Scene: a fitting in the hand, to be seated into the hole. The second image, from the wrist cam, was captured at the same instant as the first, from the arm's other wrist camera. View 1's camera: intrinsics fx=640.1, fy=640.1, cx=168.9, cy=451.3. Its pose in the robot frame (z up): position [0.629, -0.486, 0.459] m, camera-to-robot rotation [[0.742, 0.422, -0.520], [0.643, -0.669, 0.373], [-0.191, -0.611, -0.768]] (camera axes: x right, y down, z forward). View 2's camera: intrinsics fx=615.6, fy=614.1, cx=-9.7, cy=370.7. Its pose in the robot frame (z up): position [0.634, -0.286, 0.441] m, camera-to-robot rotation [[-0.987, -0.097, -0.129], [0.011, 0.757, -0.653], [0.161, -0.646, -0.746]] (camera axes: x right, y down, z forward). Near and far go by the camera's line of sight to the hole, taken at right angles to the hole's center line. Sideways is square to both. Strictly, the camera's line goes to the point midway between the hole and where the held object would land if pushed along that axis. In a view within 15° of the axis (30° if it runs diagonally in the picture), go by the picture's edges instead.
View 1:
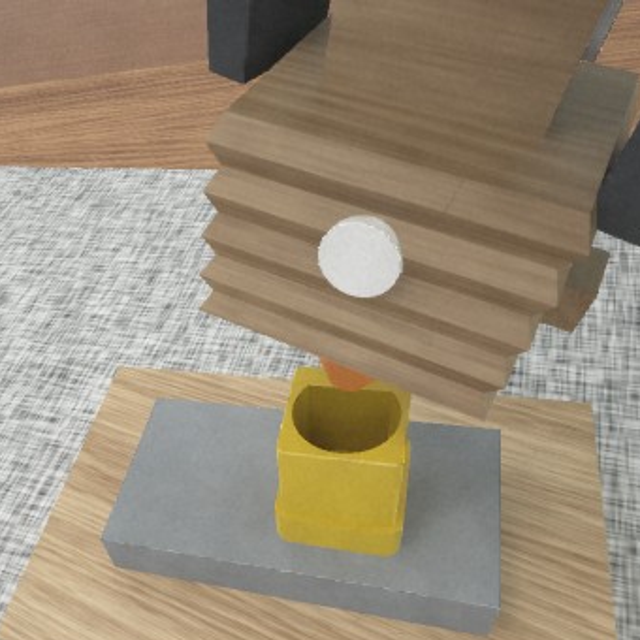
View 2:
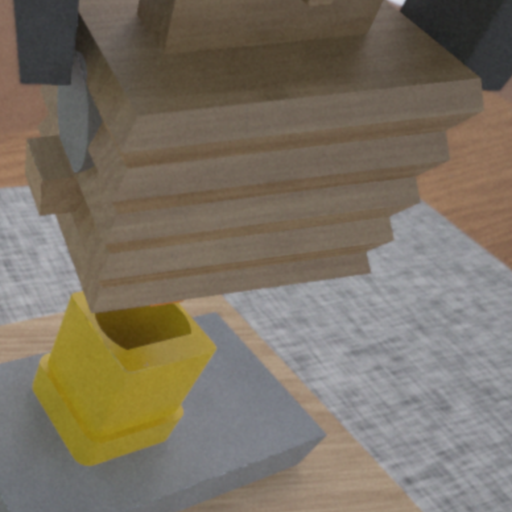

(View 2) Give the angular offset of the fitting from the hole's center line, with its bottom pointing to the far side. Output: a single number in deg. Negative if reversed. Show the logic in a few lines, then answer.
If it were straight, the fitting would be seen about 53° from end-on
It's seen about 45° from end-on
Its rear end leans 53 - 45 = 8° to the near side, so its bottom points to the far side
=> 8
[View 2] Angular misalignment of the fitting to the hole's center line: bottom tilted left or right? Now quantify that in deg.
6° right
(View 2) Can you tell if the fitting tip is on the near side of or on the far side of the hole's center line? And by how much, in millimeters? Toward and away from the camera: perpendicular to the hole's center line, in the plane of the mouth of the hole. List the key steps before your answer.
View 2: bottom at (162, 296), hole at (143, 320)
View 1: bottom at (347, 375), hole at (345, 411)
Let g be the gap along the axis, d the offset away from view 2's camera, and s the offset to the right in view 2
s ≈ 1.5 mm
In view 2 it looks 7.0 mm out along the axis: 0.78 g + 0.63 d = 7.0
In view 1 it looks 8.1 mm out along the axis: 0.66 g - 0.4 d + 0.64 s = 8.1
Solving: g = 10.0 mm, d = -1.3 mm
=> 1.3 mm to the near side
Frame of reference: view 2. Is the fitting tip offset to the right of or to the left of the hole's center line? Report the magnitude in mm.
1.5 mm right
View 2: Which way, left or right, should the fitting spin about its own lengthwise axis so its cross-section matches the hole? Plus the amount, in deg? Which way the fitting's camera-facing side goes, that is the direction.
14° right
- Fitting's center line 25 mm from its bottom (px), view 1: (375, 287)
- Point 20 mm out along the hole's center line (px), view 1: (347, 349)
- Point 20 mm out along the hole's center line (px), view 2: (173, 258)
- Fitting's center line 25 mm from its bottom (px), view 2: (189, 211)
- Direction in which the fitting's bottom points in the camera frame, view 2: [0.01, 0.59, 0.81]
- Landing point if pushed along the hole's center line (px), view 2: (147, 326)
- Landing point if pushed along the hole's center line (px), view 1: (346, 405)
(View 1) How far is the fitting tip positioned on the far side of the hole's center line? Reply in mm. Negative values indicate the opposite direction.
2.0
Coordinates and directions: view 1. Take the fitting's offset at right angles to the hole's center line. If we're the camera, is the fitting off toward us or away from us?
away from us
